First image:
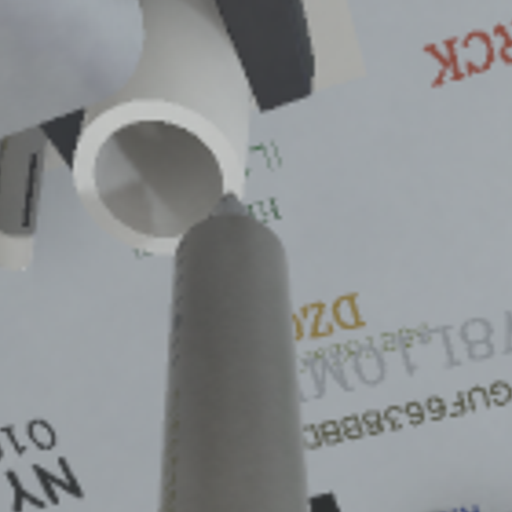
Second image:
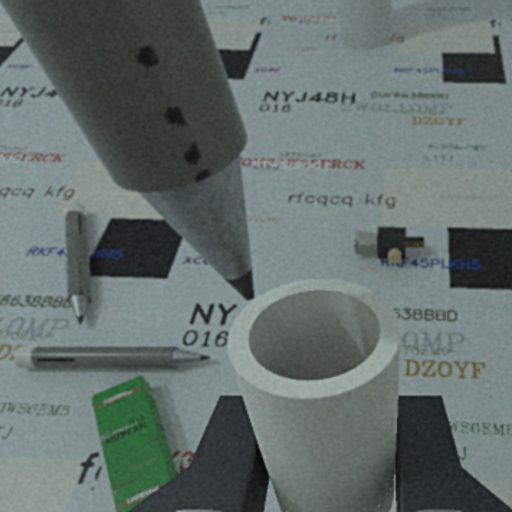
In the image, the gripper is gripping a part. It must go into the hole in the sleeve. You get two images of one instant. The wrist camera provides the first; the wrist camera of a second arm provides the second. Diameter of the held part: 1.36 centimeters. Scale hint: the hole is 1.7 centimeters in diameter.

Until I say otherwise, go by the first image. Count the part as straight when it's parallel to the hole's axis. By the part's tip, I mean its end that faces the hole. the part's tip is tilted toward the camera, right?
no
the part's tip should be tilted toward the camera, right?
yes
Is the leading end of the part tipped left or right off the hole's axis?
Left
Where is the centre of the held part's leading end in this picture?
(230, 196)
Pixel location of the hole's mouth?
(158, 181)
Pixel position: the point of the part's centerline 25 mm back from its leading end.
(231, 286)
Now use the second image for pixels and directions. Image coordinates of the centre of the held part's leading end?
(249, 296)
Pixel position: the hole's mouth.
(315, 330)
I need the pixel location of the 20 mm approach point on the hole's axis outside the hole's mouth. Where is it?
(294, 185)
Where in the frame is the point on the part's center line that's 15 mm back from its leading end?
(202, 199)
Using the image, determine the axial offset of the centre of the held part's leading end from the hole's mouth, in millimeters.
2.6
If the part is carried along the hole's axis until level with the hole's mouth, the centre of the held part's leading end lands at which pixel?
(253, 311)
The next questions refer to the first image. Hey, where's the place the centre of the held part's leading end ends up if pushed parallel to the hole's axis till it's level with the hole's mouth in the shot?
(231, 185)
